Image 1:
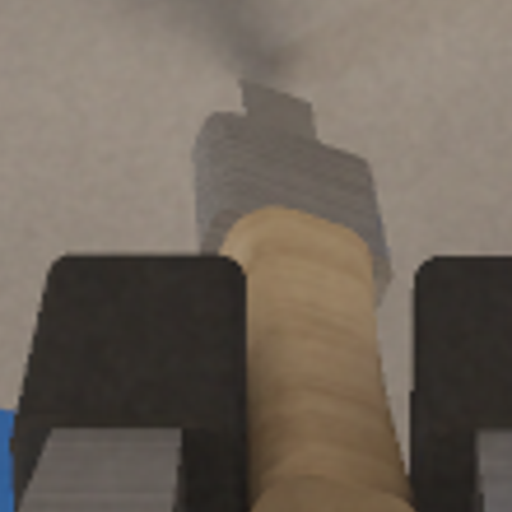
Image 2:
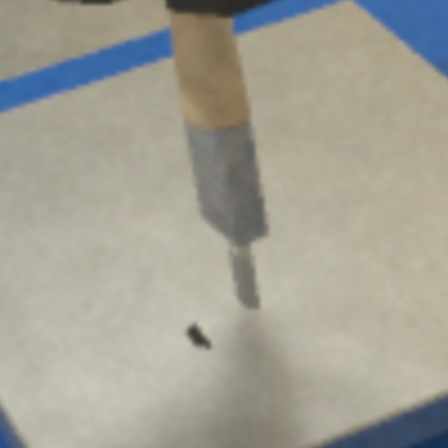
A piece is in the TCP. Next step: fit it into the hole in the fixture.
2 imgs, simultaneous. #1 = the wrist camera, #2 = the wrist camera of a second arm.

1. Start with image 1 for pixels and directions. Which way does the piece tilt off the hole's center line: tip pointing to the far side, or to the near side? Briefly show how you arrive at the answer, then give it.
If it were straight, the piece would be seen about 31° from end-on
It's seen about 25° from end-on
Its rear end leans 31 - 25 = 6° to the near side, so its tip points to the far side
So: Far side

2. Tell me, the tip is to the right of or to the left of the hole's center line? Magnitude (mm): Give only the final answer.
3.8 mm right

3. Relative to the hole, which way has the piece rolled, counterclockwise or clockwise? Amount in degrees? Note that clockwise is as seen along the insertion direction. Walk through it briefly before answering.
Across its tip, its midline runs from [237, 86] to [307, 110]
Matched to the hole, that would run from [237, 86] to [307, 109]
So it's rolled about 1° clockwise
So: 1° clockwise

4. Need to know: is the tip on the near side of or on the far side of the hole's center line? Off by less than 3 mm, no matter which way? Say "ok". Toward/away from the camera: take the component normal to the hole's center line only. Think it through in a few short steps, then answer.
Image 1: tip at [272, 98], hole at [238, 169]
Image 2: tip at [247, 302], hole at [197, 337]
Let g be the gap along the axis, d the offset away from image 1's camera, and s the offset to the right in image 1
s ≈ 3.8 mm
In image 1 it looks -3.8 mm out along the axis: 0.53 g + 0.85 d - 0.02 s = -3.8
In image 2 it looks 3.0 mm out along the axis: 0.81 g - 0.49 d - 0.33 s = 3.0
Solving: g = 1.9 mm, d = -5.6 mm
So: Near side

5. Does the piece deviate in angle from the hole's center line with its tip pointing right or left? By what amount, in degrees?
5° right

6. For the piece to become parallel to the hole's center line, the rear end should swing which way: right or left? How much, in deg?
5° right
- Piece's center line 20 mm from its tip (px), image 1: [292, 237]
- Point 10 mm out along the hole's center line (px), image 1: [263, 247]
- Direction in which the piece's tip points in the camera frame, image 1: [-0.07, -0.53, 0.85]
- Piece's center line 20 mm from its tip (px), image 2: [220, 142]
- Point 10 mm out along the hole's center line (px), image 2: [185, 265]
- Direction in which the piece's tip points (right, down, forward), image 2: [0.14, 0.90, 0.41]
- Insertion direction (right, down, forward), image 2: [0.11, 0.84, 0.54]
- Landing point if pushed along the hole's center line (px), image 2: [249, 315]
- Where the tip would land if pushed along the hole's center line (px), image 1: [267, 85]

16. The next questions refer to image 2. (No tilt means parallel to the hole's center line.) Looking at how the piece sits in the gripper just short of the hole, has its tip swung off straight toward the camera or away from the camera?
Its tip has swung 8° toward the camera.

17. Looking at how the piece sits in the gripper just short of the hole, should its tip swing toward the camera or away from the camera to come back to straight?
Its tip should swing 8° away from the camera.
